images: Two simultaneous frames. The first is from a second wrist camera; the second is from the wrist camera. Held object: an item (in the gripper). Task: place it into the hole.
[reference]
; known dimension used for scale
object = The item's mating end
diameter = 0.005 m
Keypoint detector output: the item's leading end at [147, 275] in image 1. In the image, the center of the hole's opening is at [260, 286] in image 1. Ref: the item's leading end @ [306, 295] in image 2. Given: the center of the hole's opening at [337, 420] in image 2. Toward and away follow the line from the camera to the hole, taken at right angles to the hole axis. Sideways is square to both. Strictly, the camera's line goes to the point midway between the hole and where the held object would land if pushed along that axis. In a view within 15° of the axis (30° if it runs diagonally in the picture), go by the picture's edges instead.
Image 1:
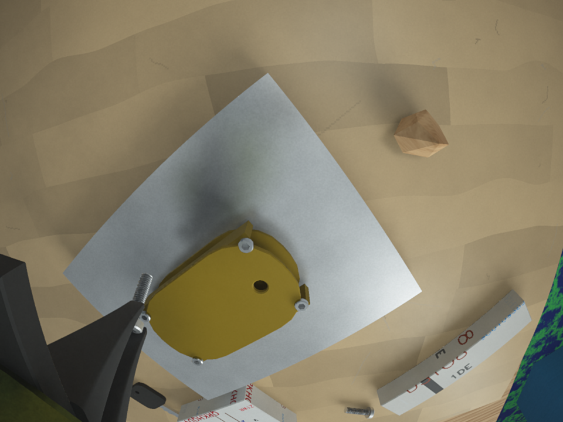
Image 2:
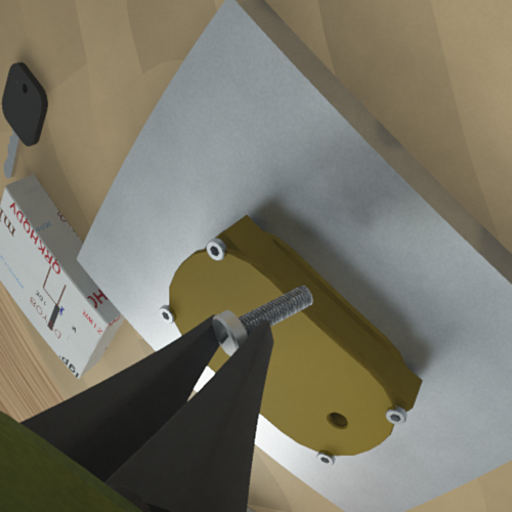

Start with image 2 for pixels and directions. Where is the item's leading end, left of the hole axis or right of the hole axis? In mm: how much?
left, 22.9 mm
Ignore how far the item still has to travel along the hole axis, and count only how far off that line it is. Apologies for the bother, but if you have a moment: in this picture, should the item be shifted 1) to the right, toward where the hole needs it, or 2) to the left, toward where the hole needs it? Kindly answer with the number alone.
1
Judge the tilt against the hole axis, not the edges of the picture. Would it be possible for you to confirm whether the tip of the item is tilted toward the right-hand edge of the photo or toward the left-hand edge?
It is tilted toward the right-hand edge.
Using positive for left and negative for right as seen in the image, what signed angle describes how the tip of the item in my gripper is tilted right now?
-21°
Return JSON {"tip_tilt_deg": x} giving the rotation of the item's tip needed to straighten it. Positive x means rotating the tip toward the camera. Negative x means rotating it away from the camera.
{"tip_tilt_deg": -14}
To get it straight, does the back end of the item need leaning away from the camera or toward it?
Toward the camera
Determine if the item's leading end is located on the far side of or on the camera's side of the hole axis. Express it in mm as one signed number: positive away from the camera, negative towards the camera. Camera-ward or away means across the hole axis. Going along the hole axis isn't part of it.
-37.9
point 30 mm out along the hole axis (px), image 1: [253, 341]
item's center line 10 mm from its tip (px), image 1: [139, 297]
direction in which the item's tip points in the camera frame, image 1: [0.06, -0.71, 0.70]
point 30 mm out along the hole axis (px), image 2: [296, 501]
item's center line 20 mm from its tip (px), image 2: [234, 332]
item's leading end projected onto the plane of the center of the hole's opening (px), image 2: [315, 284]
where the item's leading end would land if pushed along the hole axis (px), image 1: [152, 269]
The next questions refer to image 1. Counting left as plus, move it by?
-42.0 mm
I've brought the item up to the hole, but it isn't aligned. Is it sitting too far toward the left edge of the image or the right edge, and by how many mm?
The left edge, 42.0 mm
